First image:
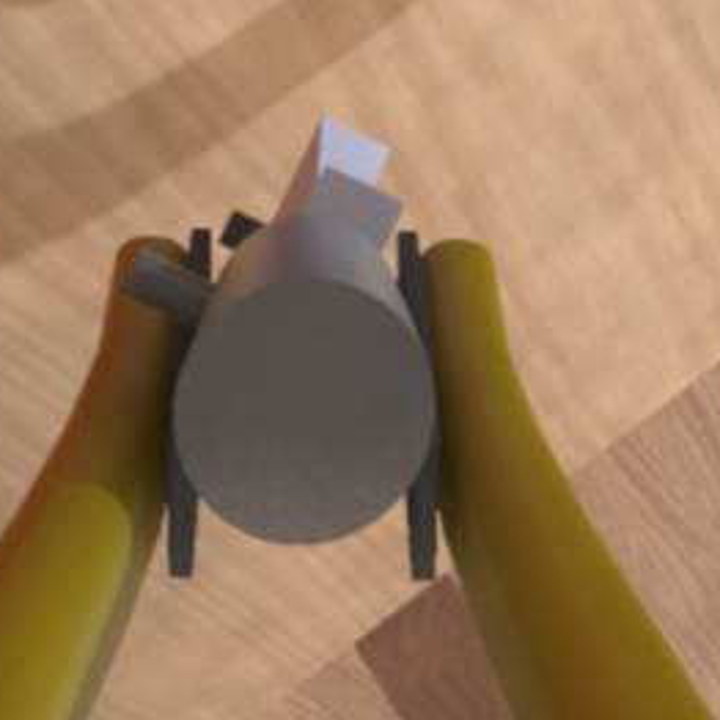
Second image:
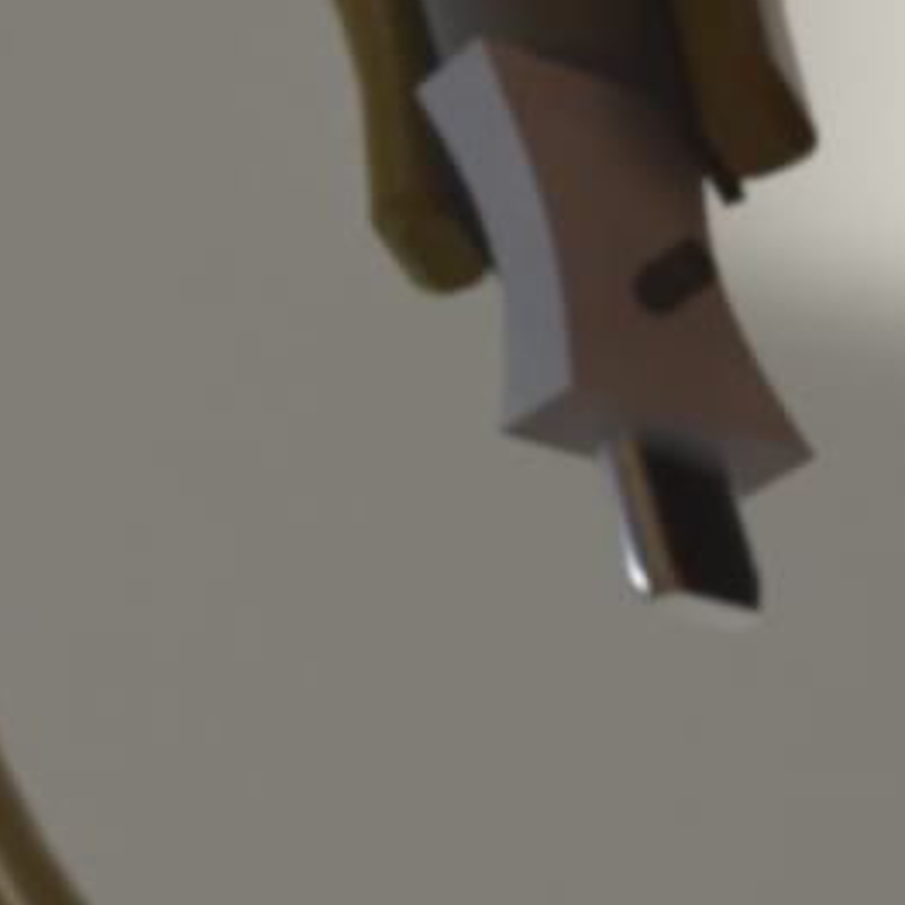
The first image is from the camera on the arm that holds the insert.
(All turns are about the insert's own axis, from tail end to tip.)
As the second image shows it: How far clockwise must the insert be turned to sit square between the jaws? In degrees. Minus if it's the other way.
25
